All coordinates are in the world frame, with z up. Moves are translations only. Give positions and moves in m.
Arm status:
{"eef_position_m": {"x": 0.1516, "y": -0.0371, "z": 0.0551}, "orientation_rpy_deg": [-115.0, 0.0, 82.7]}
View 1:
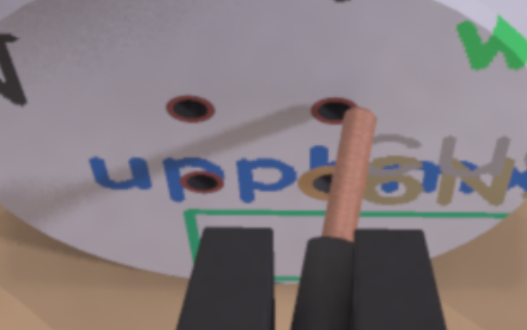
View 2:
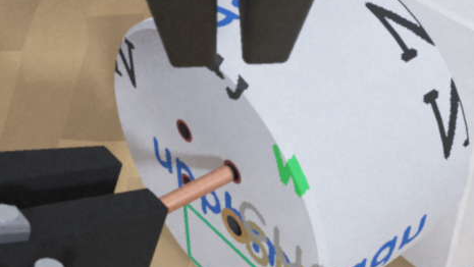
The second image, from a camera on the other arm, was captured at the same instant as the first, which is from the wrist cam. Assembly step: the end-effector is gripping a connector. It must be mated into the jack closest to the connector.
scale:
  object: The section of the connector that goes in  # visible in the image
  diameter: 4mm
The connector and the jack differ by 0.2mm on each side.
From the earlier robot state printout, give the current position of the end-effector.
{"x": 0.1516, "y": -0.0371, "z": 0.0551}

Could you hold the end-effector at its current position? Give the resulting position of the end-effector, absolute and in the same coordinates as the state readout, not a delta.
{"x": 0.1516, "y": -0.0371, "z": 0.0551}
